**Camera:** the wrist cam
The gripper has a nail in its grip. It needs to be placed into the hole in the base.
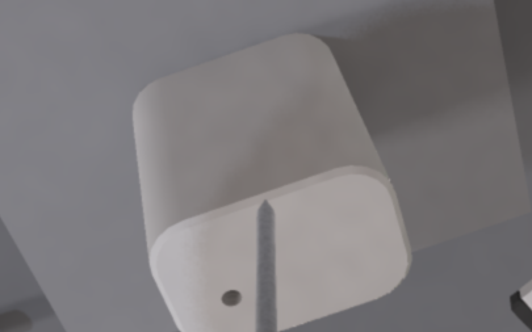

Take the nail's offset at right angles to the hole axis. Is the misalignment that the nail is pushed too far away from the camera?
No

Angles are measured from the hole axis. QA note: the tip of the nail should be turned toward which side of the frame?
Left

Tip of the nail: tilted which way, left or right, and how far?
7° to the right

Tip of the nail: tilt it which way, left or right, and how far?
7° to the left

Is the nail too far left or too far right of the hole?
right

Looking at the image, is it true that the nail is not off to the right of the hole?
No

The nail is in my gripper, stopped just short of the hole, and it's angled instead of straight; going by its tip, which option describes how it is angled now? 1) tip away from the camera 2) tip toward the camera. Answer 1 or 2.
1

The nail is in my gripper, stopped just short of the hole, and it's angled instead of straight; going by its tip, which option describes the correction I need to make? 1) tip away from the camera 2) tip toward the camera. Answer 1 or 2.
2

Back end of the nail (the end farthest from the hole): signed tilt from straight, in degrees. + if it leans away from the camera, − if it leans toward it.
-7°
